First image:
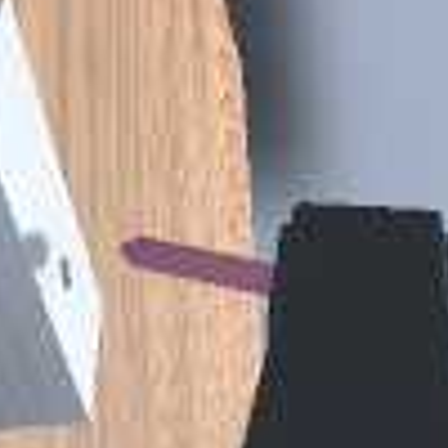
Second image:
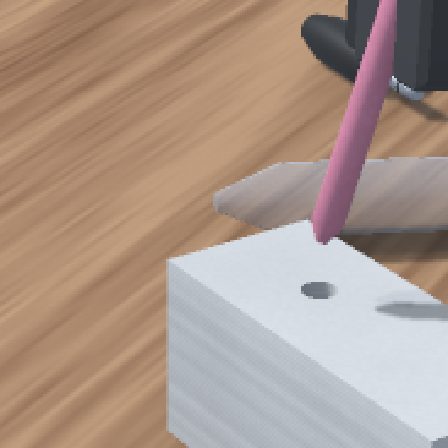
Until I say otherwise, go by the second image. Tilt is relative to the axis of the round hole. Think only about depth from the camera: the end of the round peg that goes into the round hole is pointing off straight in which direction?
Toward the camera
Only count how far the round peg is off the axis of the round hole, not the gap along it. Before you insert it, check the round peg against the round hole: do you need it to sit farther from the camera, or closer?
Farther
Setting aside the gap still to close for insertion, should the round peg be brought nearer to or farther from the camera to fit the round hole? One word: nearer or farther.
farther
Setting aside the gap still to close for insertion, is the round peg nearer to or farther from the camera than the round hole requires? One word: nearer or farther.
nearer
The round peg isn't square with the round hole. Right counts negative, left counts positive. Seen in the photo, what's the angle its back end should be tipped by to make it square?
16°
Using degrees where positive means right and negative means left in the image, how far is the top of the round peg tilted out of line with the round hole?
16°
